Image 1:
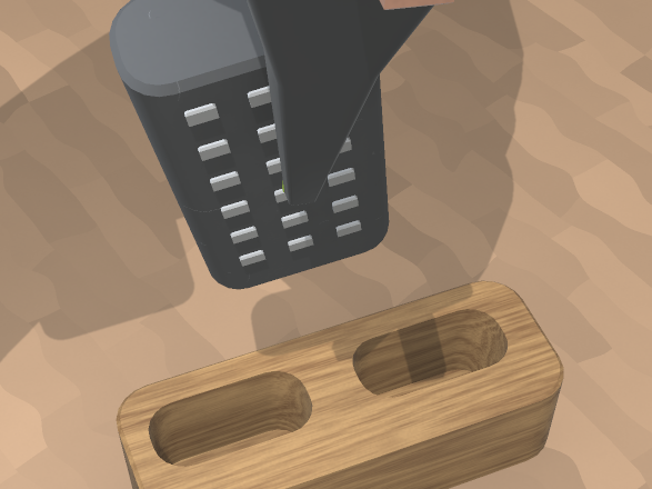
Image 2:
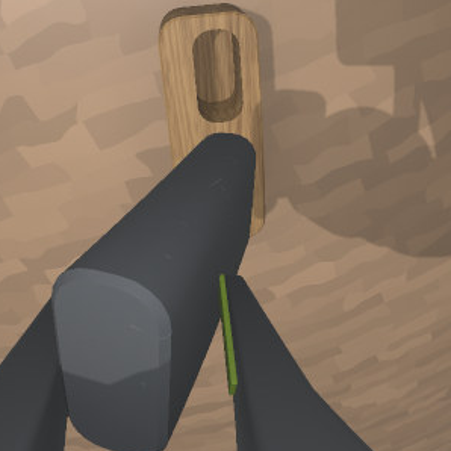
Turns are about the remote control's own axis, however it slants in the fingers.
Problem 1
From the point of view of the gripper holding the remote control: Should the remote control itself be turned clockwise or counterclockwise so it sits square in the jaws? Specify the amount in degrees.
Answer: 1.5° counterclockwise
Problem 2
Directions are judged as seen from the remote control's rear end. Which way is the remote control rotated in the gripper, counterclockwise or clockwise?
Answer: Clockwise
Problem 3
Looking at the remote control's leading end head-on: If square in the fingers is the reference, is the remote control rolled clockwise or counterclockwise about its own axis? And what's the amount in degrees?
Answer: 1.5° counterclockwise
